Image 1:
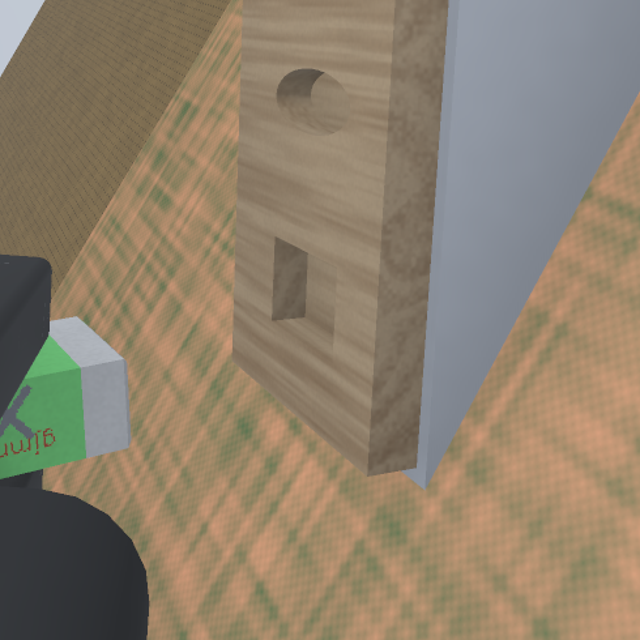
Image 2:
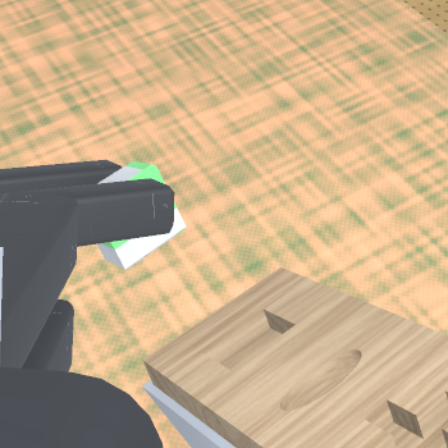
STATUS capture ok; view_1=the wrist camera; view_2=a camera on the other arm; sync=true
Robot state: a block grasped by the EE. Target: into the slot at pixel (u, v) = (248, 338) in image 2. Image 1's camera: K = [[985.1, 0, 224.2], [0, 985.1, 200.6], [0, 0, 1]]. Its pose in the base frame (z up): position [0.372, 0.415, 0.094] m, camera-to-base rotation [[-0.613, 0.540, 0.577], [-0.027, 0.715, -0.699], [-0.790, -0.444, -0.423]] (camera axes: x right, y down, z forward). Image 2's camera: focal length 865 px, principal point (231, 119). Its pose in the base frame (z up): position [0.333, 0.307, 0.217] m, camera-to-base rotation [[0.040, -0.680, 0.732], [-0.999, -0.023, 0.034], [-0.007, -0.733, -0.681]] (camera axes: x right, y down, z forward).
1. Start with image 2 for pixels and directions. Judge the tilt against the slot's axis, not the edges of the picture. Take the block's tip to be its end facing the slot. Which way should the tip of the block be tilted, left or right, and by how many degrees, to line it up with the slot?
Left, 5 degrees
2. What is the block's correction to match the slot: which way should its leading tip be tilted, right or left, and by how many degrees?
Left, 5 degrees
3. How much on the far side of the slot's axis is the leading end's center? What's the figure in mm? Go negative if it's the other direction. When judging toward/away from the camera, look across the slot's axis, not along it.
-2.3
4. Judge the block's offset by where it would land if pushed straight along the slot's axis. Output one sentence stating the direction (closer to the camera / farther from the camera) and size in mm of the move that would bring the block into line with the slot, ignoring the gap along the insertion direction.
Move it 2.3 mm farther from the camera.
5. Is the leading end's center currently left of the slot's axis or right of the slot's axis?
Left
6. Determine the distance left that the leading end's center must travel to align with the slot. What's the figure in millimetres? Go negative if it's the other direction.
-16.4
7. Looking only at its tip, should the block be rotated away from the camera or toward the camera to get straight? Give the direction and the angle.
Away from the camera, 2°
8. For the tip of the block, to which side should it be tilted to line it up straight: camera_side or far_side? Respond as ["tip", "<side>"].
["tip", "far_side"]
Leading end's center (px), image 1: (105, 377)
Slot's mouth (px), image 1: (302, 296)
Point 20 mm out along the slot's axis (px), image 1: (192, 306)
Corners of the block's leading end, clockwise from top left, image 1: (82, 321), (126, 361), (131, 440), (87, 392)
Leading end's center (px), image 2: (146, 245)
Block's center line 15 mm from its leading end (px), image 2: (122, 197)
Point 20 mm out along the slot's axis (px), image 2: (225, 278)
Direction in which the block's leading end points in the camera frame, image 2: [0.40, 0.87, 0.28]
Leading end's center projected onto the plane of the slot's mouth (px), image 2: (195, 365)
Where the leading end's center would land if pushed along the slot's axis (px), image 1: (347, 349)
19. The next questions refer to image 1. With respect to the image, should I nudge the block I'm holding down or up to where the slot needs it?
up
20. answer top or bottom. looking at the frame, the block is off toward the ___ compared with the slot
bottom
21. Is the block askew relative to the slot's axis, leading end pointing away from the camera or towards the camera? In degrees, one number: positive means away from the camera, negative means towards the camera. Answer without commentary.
2
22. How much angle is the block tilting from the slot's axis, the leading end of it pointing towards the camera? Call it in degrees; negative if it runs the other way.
-2
